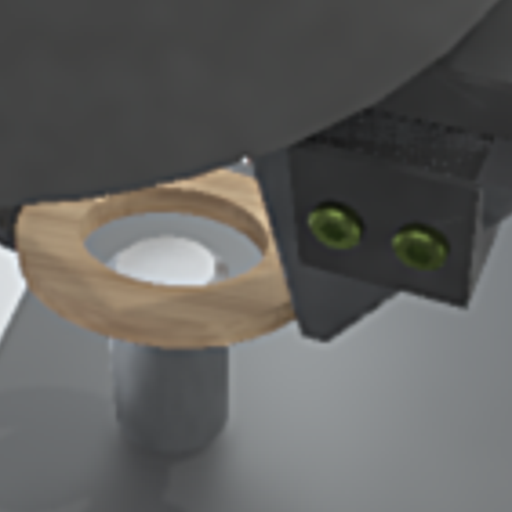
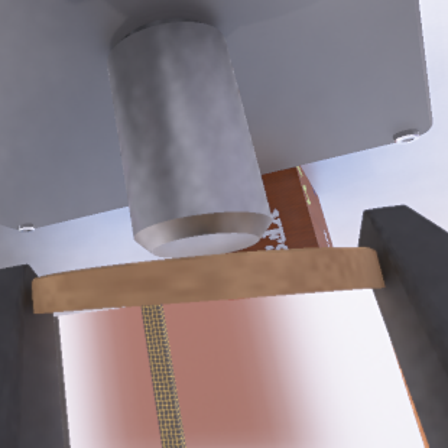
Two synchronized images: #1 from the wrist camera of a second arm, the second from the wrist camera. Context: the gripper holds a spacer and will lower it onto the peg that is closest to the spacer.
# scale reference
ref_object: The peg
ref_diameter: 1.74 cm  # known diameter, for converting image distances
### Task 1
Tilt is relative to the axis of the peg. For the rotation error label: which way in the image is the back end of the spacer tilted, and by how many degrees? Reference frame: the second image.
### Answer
Left, 2°
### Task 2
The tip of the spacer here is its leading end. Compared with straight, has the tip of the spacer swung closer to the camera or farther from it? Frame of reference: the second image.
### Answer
closer
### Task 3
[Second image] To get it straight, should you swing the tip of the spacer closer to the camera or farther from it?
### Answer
farther
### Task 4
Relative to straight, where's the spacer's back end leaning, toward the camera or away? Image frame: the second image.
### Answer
It's leaning away from the camera.
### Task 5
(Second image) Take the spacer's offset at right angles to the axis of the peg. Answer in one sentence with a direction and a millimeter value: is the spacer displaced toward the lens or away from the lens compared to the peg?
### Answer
It is displaced 1.2 mm toward the lens.
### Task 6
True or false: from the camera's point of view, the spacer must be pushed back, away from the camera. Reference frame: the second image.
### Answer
True
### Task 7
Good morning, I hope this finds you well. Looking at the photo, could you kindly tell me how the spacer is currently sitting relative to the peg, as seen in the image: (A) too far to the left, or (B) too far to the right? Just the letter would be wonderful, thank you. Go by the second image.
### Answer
A
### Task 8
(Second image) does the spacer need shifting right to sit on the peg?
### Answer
yes
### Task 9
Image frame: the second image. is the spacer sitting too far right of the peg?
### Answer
no
